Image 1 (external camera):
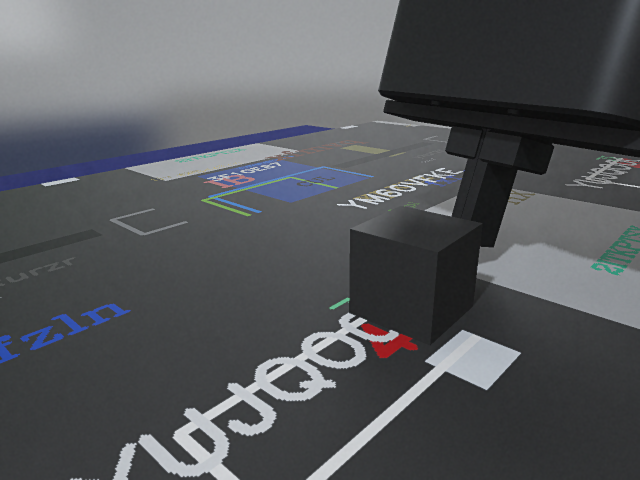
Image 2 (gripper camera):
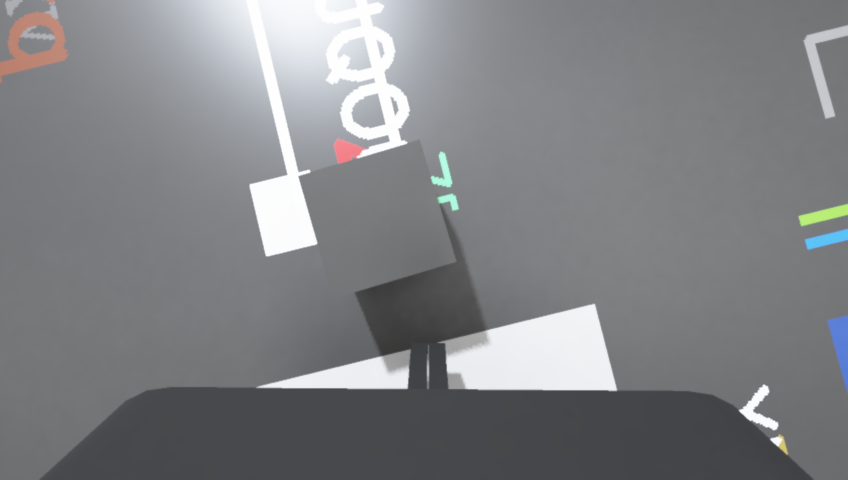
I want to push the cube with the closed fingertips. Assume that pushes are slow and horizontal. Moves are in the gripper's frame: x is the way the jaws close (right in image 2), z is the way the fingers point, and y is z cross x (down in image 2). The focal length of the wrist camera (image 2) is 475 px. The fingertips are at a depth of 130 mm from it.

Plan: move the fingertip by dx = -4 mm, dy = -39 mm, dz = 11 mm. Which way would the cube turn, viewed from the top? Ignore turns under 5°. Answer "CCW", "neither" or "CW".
CCW

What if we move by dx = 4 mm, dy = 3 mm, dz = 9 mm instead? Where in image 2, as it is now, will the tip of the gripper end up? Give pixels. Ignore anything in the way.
[442, 367]
